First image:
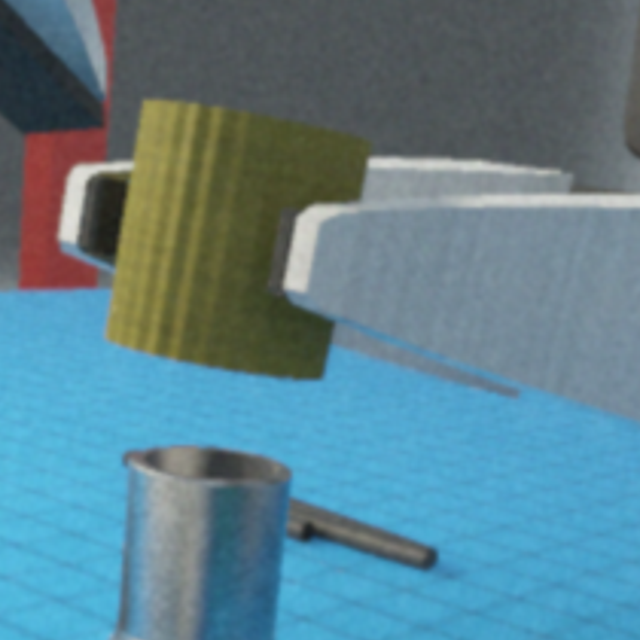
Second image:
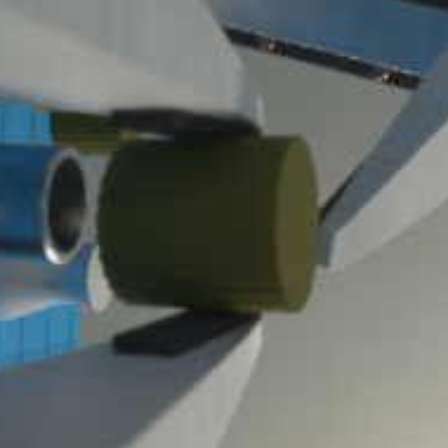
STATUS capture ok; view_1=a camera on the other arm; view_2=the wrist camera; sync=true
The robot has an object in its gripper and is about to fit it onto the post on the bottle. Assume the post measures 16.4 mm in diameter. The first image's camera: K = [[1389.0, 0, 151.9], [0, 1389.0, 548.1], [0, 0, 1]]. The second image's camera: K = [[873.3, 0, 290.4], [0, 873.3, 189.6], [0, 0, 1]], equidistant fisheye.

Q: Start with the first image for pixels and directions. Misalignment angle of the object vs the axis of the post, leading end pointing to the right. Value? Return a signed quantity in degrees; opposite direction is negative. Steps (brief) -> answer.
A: Leading end at [214, 357]
20 mm back along its center line: [252, 150]
If it were straight, that would be at [232, 147]
The difference has a component of 20.3 px to the right
At about 10.5 px/mm, that's 20.3 / 10.5 = 1.9 mm
Its rear end leans asin(1.9 / 20) = 5° that way, so its leading end points to the left
Final answer: -5

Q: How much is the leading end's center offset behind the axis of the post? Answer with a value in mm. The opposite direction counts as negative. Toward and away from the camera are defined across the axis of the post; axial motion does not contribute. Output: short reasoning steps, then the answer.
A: The first image: leading end at [214, 357], post at [210, 462]
The second image: leading end at [134, 222], post at [67, 205]
Let g be the gap along the axis, d the offset away from the first image's camera, and s the offset to the right in the first image
s ≈ -0.6 mm
In the first image it looks 10.4 mm out along the axis: 0.98 g + 0.22 d = 10.4
In the second image it looks 1.8 mm across the axis (down is positive): 0.66 d - 0.76 s = 1.8
Solving: g = 10.2 mm, d = 2.0 mm
Final answer: 2.0

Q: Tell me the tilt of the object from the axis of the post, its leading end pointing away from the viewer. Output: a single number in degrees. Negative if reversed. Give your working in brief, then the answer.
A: If it were straight, the object would be seen about 82° from end-on
It's seen about 84° from end-on
Its rear end leans 84 - 82 = 2° away from the viewer, so its leading end points toward the viewer
Final answer: -2

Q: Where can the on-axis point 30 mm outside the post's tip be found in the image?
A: [239, 151]

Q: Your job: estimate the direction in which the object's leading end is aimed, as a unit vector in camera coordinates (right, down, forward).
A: [-0.18, 0.96, 0.24]

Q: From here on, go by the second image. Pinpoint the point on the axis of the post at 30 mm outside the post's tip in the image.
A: [283, 216]

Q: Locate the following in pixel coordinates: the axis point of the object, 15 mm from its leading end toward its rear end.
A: [241, 223]

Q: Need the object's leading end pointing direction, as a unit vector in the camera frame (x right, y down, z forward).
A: [-0.97, 0.00, 0.25]

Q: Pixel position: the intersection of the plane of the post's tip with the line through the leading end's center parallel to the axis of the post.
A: [63, 218]

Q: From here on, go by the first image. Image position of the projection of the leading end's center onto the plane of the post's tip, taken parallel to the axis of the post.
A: [205, 458]

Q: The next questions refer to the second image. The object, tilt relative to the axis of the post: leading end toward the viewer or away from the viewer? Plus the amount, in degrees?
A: 6° away

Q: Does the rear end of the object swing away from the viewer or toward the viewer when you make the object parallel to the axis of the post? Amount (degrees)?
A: 6° away

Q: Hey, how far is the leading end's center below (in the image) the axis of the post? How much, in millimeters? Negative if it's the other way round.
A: 1.8
